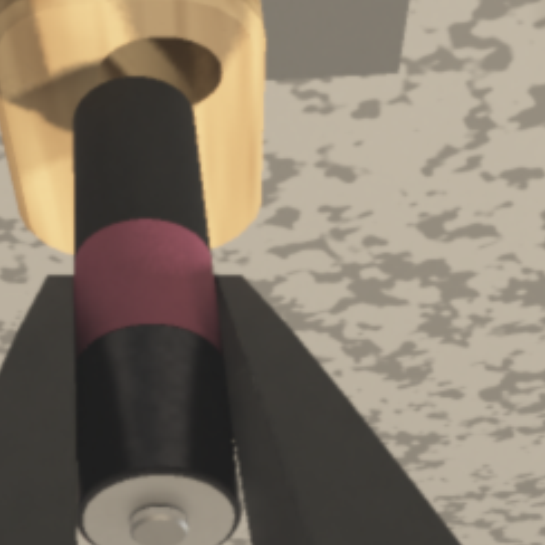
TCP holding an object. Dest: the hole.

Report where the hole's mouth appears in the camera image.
(159, 75)
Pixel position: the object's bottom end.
(133, 120)
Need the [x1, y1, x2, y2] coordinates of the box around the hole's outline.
[96, 36, 222, 112]
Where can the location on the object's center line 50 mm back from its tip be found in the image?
(158, 520)
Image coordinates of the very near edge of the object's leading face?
(130, 73)
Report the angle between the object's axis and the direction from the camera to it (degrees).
42 degrees
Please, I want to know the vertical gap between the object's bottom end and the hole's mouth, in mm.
5.1 mm
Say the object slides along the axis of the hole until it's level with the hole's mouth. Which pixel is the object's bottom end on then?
(132, 84)
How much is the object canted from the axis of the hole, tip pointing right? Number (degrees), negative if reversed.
-1
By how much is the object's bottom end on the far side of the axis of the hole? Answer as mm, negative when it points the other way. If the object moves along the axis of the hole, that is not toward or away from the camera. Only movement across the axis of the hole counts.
1.6
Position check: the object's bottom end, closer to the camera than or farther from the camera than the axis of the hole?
Farther
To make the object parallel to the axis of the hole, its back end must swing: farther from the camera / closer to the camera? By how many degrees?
Farther, 13 degrees
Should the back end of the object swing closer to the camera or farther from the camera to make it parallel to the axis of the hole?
Farther
